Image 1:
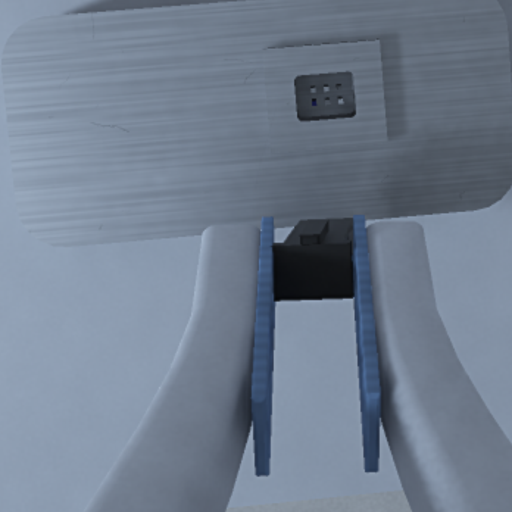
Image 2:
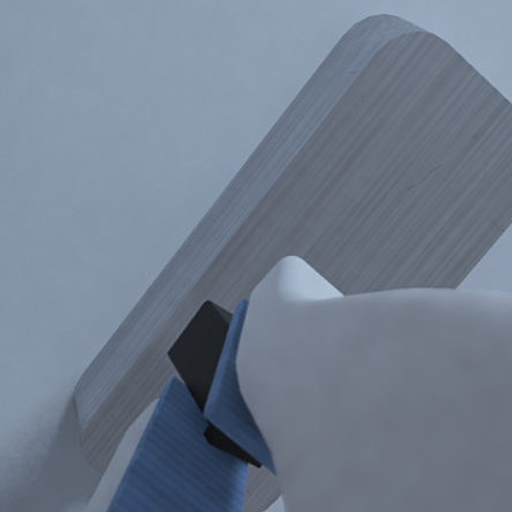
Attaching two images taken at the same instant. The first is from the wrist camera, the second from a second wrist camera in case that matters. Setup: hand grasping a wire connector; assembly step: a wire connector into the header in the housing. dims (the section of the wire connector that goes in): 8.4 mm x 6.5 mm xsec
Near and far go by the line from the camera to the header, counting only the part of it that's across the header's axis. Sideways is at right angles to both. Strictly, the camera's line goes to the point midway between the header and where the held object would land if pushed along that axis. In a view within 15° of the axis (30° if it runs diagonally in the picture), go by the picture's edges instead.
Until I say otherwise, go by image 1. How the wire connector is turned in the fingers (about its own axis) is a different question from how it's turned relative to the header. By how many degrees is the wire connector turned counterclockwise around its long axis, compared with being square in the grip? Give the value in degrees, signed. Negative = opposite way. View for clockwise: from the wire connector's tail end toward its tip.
2
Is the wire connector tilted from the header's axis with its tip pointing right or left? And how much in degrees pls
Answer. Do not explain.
7 degrees right
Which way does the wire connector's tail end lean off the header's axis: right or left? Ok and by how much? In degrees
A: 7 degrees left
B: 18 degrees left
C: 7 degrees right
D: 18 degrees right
A
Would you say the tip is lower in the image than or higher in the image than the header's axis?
Lower
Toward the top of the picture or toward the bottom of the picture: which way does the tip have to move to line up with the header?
Up
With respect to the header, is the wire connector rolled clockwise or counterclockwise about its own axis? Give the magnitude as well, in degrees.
2 degrees clockwise
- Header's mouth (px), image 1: (325, 96)
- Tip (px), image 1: (328, 241)
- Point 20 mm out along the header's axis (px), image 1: (327, 106)
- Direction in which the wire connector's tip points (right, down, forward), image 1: [0.07, -0.07, 1.00]
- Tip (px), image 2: (206, 337)
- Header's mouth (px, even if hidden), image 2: (295, 371)
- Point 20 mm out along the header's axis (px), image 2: (346, 460)
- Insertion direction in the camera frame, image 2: [-0.33, -0.45, 0.83]
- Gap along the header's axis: 8.9 mm
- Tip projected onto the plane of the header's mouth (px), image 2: (190, 302)
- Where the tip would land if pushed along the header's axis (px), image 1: (327, 229)
